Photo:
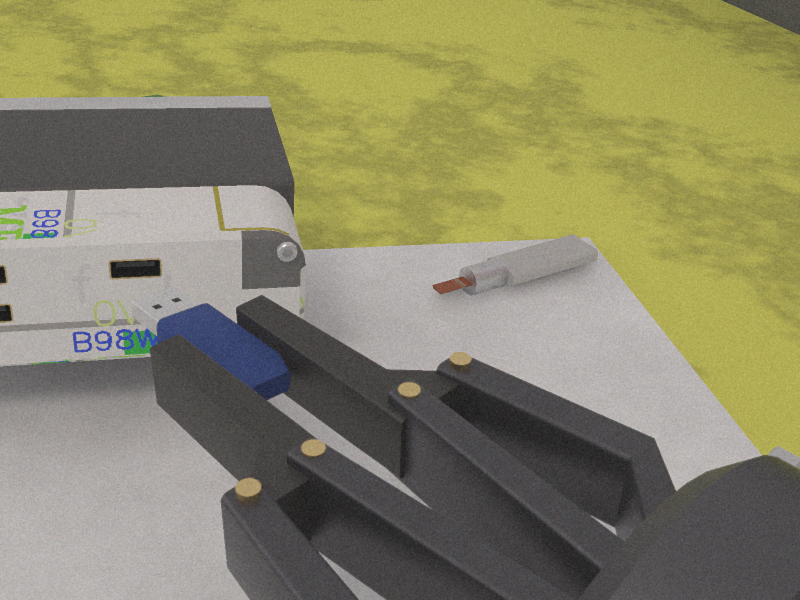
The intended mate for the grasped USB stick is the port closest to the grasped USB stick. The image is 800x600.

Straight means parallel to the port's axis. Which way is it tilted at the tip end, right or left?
left
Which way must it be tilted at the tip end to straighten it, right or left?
right
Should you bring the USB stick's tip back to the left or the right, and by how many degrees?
The right, 31.8°
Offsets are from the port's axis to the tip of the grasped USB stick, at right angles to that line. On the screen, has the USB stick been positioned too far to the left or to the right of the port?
It has been positioned too far to the right.
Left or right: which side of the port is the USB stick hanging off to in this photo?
right
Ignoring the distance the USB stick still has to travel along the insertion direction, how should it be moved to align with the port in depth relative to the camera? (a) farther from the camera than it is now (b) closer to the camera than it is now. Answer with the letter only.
a
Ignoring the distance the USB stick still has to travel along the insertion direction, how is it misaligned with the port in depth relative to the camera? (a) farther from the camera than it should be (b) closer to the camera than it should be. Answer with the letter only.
b
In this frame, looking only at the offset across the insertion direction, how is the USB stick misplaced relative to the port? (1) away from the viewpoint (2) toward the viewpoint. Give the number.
2
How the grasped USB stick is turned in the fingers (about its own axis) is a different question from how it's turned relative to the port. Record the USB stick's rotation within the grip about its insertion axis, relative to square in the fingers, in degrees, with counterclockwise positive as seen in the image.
-5.6°
